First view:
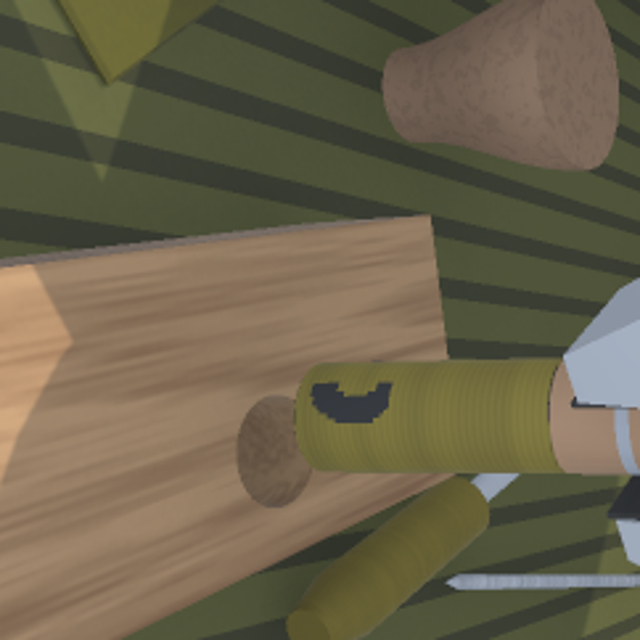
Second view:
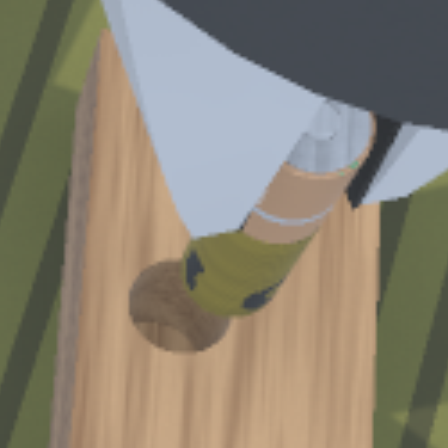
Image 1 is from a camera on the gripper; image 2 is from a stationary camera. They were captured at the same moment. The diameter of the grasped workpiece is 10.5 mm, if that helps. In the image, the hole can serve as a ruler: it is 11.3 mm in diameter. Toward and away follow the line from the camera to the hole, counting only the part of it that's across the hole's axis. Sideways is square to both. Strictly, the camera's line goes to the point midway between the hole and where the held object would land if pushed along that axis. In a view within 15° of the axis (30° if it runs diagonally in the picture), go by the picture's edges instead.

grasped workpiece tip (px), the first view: (321, 417)
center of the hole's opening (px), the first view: (277, 451)
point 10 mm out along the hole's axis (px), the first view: (360, 453)
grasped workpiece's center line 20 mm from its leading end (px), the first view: (517, 416)
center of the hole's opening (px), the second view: (180, 306)
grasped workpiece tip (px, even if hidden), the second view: (229, 271)
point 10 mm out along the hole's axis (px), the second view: (198, 266)
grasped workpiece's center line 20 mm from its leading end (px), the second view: (266, 210)
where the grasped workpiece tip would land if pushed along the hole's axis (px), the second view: (215, 299)
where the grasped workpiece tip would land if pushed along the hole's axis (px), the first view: (262, 417)

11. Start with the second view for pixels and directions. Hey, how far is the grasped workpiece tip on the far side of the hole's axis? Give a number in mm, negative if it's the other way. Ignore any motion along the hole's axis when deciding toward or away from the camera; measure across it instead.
2.5

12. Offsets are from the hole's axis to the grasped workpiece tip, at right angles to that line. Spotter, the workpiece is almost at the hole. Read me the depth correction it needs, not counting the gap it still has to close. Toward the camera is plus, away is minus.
+2.5 mm

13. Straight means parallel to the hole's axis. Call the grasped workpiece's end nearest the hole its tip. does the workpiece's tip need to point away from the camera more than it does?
no

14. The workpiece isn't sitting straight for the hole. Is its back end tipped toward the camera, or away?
Toward

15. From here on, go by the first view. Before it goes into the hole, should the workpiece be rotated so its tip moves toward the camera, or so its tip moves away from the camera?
It should be rotated so its tip moves away from the camera.

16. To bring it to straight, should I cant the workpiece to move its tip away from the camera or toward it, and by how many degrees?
Tip away from the camera, 8°
